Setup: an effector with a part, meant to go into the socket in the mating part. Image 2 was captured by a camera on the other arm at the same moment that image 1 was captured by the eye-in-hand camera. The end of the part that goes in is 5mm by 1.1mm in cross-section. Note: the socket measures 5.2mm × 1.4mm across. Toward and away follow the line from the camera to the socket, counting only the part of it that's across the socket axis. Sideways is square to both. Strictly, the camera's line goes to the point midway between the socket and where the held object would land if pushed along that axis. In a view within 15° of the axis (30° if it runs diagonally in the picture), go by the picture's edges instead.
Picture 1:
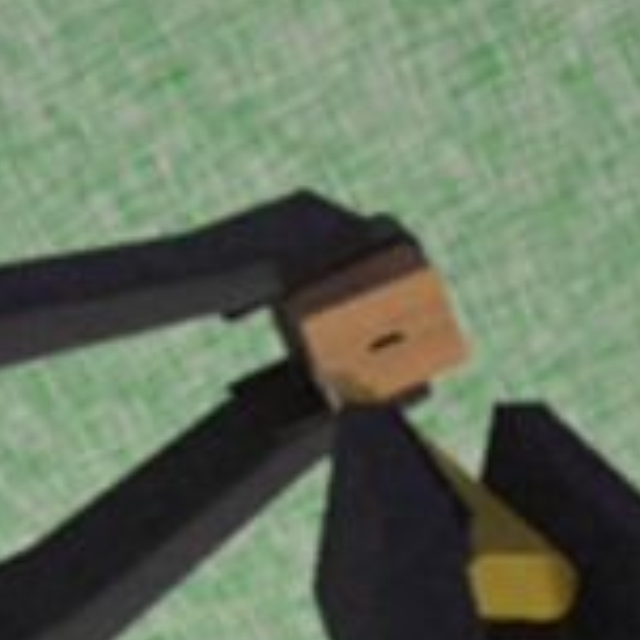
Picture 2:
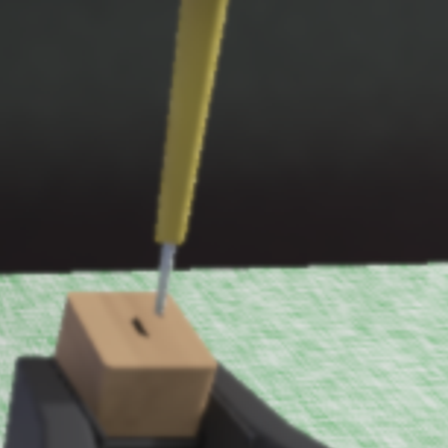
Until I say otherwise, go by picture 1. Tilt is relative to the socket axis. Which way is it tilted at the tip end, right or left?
right
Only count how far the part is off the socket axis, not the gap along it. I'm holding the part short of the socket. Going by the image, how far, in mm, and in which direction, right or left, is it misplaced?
8.6 mm, left
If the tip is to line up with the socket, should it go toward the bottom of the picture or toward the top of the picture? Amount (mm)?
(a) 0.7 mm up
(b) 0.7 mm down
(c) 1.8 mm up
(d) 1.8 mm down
c
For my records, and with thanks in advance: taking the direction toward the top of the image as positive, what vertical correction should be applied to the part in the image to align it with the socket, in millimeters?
+1.8 mm
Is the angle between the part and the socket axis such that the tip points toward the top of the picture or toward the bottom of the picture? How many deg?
Down, 5°
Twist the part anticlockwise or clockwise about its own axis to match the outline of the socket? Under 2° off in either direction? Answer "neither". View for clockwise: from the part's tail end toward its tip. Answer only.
Anticlockwise
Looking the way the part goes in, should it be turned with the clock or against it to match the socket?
Against it
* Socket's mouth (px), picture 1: [386, 341]
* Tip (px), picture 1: [337, 375]
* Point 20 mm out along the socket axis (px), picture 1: [431, 394]
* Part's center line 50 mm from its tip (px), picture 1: [445, 500]
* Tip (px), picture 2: [159, 307]
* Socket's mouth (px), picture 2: [138, 327]
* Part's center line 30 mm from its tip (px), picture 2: [191, 87]
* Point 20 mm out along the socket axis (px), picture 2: [172, 198]
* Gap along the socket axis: 8.6 mm
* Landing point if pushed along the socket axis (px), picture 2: [144, 362]
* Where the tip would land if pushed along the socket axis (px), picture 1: [320, 352]
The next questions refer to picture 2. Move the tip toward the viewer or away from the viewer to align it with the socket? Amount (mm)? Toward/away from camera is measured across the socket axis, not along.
Away, 8.6 mm
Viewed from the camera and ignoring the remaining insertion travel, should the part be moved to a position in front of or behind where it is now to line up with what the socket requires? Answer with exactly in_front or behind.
behind
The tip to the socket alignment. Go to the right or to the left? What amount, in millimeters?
Left, 1.9 mm
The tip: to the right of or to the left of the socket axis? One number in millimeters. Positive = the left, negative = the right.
-1.9
